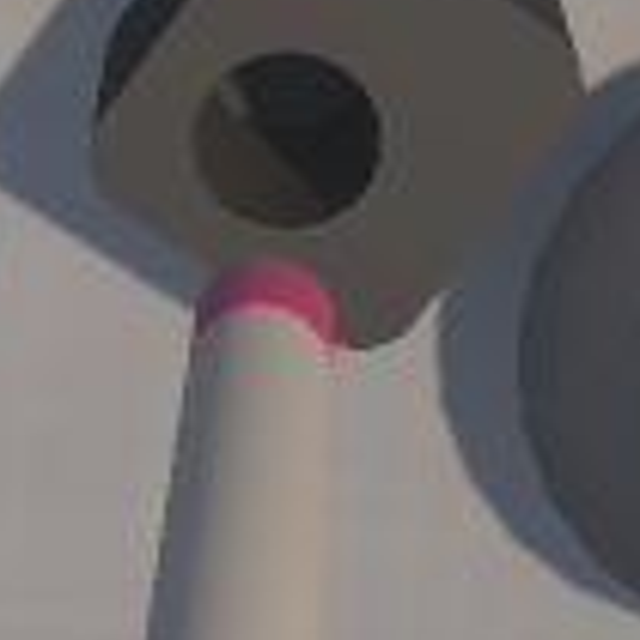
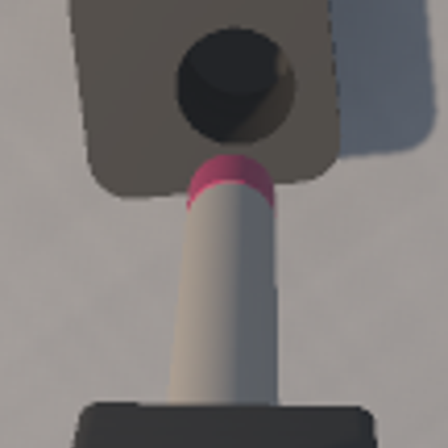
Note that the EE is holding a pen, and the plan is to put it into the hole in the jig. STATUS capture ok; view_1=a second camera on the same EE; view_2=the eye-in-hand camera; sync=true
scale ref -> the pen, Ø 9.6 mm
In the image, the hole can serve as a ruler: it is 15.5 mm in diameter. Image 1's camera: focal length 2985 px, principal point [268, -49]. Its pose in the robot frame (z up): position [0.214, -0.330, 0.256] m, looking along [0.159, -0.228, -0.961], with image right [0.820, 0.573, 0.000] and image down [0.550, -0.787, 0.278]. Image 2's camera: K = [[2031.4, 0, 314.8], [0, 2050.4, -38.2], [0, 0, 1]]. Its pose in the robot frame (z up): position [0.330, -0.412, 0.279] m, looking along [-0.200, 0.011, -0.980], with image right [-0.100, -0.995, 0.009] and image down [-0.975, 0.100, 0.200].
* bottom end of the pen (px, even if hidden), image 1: [264, 315]
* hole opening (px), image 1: [287, 141]
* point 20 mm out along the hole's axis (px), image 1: [288, 230]
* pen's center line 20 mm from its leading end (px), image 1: [252, 437]
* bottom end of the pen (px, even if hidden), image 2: [232, 192]
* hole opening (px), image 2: [235, 87]
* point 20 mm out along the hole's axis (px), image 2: [230, 131]
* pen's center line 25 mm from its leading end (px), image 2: [228, 279]
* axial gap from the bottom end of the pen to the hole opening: 37.8 mm
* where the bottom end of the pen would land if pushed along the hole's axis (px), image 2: [241, 100]
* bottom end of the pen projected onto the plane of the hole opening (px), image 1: [264, 133]
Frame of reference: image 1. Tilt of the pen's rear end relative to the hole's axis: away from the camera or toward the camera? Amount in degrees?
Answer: toward, 1 deg
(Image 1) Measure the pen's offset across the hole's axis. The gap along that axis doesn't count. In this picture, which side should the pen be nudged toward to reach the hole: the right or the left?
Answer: It should be nudged toward the right.
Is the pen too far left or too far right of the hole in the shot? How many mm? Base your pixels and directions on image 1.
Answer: Left, 1.8 mm
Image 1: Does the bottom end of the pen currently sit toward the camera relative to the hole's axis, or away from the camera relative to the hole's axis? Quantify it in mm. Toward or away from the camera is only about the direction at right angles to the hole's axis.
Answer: toward, 0.7 mm
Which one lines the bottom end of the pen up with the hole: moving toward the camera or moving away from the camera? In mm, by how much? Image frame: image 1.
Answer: away, 0.7 mm
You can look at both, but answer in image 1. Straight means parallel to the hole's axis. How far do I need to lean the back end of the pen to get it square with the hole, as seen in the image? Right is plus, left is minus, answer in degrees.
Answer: 2°
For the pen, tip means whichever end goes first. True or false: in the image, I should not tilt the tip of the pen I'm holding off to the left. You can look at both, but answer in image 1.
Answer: False
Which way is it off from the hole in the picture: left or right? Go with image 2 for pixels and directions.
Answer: Right
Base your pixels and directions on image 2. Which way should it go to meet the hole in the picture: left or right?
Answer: Left
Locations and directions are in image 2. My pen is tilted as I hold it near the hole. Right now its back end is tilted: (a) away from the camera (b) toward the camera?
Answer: a
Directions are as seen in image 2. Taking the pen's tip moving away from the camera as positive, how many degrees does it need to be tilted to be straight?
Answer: 2°
